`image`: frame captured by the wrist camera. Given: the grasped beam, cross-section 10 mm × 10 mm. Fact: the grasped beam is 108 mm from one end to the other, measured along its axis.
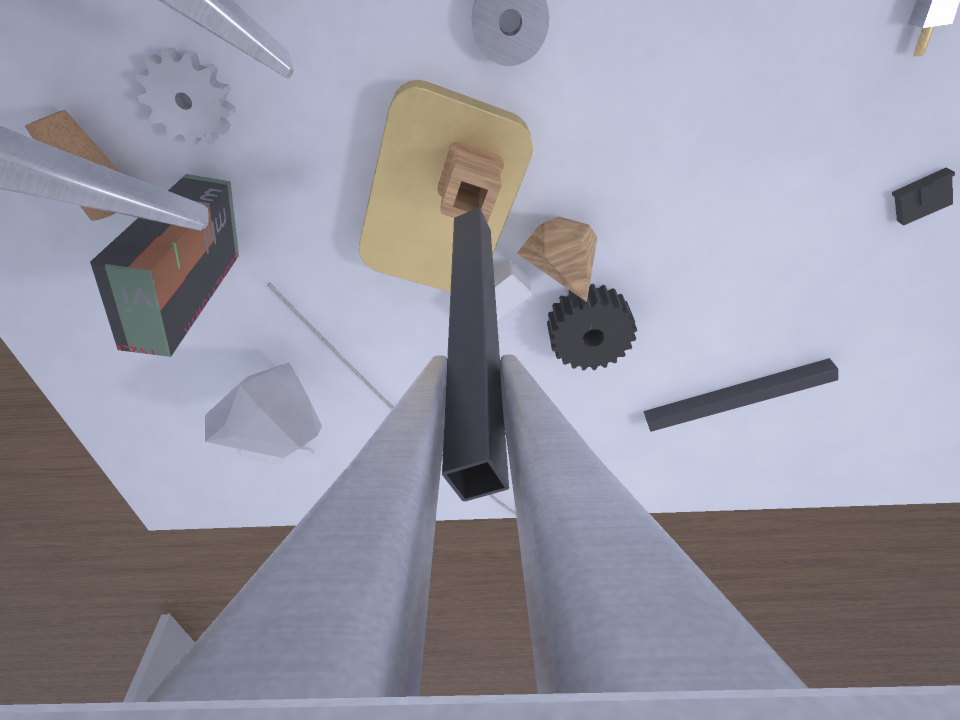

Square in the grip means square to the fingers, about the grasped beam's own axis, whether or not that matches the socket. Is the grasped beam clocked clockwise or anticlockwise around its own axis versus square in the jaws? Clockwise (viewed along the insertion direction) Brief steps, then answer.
Across its tip, its midline runs from (459, 230) to (485, 219)
Square in the fingers, that would run from (457, 225) to (486, 224)
So it's rolled about 24° anticlockwise
So: anticlockwise
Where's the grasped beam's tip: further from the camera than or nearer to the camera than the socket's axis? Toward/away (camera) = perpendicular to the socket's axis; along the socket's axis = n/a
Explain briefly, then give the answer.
Tip at (472, 225), socket at (470, 198)
Gap along the axis ≈ 27.5 mm
Pushed straight in, it lands at (472, 193)
Its miss has a component of 5.1 px nearer to the camera
Scale that way ≈ 2.5 px/mm
Offset = 5.1 / 2.5 = 2.0 mm
So: nearer
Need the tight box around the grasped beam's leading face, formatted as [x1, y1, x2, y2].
[453, 206, 491, 242]
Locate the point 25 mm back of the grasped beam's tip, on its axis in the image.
(472, 261)
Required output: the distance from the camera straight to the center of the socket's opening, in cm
21.5 cm
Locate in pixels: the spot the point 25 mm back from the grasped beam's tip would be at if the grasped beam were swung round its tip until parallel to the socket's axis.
(472, 261)
